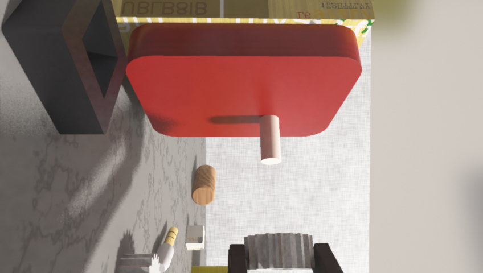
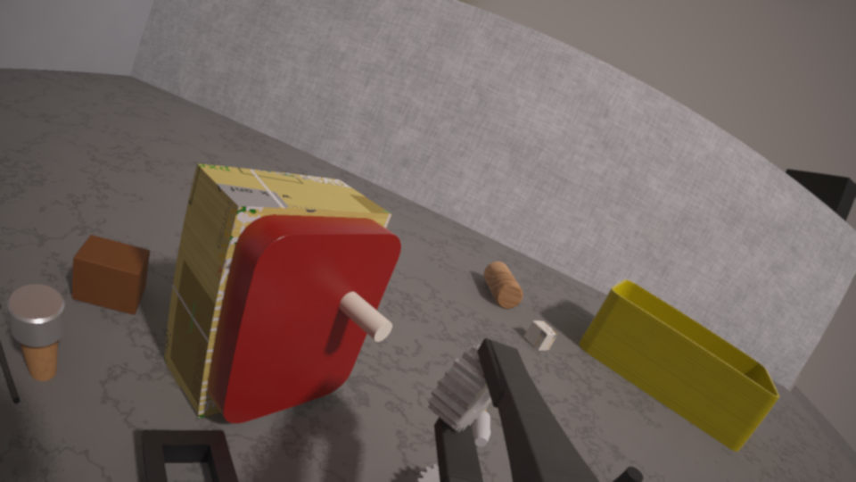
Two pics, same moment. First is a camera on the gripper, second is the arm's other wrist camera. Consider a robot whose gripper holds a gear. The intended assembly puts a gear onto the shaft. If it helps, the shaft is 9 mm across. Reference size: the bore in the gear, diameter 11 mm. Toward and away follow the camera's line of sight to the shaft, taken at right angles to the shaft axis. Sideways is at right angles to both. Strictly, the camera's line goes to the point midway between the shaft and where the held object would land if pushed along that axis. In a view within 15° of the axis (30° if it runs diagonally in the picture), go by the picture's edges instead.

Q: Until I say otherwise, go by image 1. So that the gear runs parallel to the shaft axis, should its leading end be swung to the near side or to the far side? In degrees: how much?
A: 0 degrees
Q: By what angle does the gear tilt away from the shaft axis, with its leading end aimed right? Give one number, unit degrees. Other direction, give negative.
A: 0
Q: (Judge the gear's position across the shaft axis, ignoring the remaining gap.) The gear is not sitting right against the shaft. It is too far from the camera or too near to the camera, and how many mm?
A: Too far from the camera, by 5 mm.
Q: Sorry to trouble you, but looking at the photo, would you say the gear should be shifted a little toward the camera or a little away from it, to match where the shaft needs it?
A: toward
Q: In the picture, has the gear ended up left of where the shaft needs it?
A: No
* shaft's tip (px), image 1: x=271, y=161
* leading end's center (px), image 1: x=277, y=237
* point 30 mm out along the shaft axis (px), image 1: x=274, y=230
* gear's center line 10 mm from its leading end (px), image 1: x=279, y=262
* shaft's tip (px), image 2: x=383, y=332
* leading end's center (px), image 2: x=456, y=377
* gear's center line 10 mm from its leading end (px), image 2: x=477, y=395
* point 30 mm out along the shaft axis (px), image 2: x=443, y=381
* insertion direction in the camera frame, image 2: [-0.73, -0.48, 0.49]
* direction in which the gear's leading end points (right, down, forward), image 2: [-0.73, -0.48, 0.49]
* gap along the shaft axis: 32 mm
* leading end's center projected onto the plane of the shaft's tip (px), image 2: x=392, y=326
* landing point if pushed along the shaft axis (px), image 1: x=273, y=164
